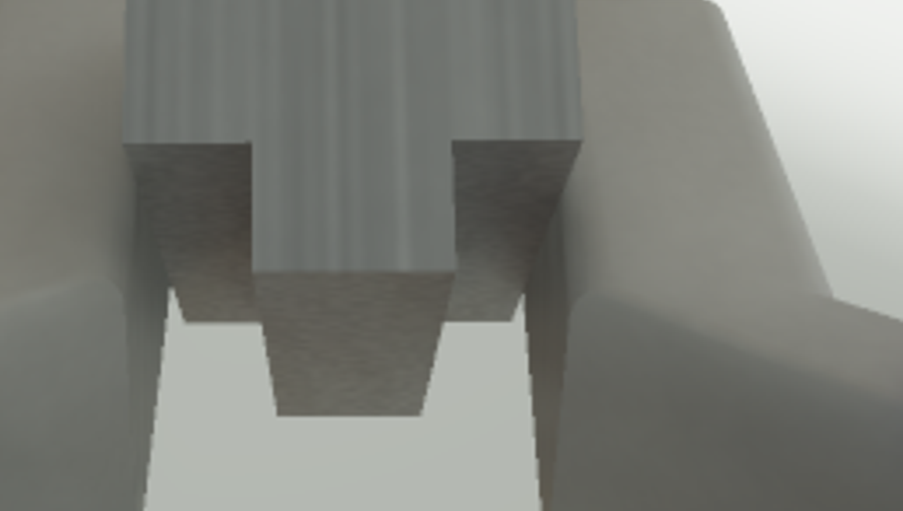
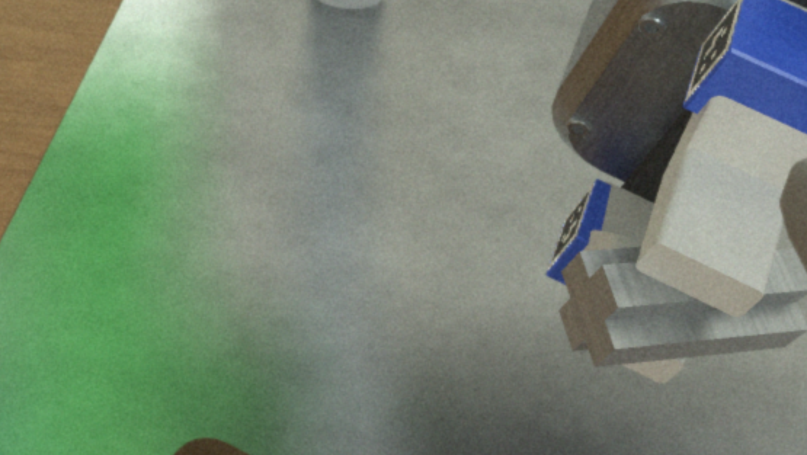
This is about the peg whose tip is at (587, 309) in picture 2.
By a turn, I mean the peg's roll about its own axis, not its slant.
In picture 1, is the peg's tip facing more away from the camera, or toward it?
away
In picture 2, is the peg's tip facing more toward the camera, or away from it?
toward
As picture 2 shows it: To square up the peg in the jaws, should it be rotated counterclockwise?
yes
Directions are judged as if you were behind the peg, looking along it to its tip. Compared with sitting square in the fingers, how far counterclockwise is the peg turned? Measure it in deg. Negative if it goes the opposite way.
2
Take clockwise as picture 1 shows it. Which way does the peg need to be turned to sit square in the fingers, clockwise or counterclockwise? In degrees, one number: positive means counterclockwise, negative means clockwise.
-2
